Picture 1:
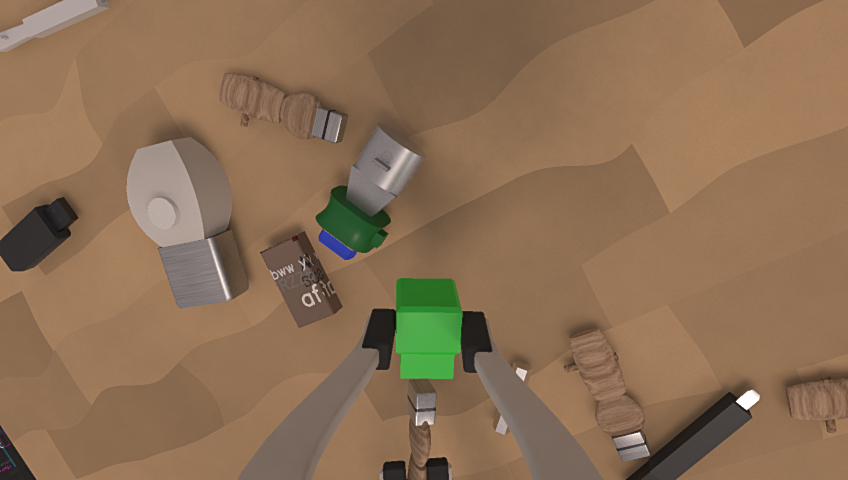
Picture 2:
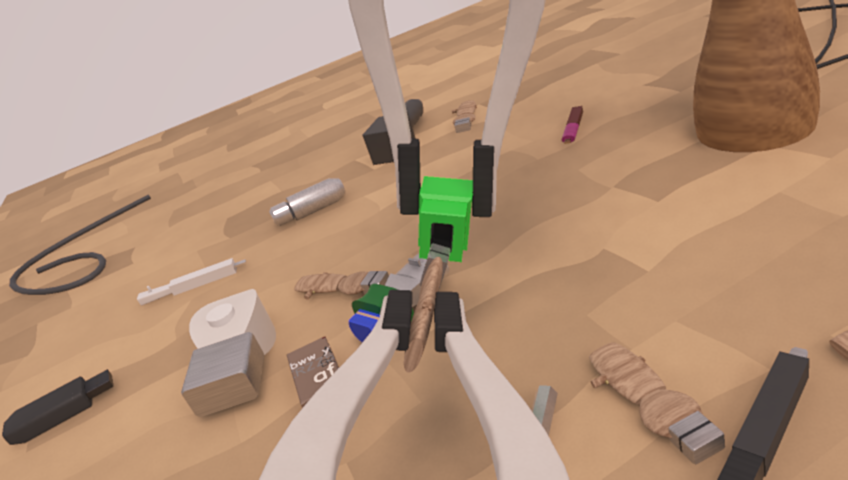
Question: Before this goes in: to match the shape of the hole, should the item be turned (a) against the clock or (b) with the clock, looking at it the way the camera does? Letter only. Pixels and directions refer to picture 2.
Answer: a
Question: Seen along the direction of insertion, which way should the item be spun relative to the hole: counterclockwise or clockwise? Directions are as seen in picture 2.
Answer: It should be spun counterclockwise.
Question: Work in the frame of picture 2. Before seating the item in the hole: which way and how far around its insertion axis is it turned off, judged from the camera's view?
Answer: clockwise 12°
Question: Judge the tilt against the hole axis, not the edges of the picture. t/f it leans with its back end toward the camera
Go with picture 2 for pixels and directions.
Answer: true
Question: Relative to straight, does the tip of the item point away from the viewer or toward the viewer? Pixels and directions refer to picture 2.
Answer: away
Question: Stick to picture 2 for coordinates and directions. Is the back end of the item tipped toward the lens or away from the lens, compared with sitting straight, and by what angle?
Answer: Toward the lens, 8°
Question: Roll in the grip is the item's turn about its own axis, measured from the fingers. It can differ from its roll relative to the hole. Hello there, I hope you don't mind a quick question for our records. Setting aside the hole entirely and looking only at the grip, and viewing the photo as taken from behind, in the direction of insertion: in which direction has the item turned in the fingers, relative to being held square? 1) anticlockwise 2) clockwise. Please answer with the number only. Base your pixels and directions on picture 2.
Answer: 2
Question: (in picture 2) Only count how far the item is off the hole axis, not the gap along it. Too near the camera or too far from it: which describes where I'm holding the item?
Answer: Too far from it.
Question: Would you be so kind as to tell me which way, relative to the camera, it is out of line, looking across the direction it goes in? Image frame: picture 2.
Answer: Away from the camera
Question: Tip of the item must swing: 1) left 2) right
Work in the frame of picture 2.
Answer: 1
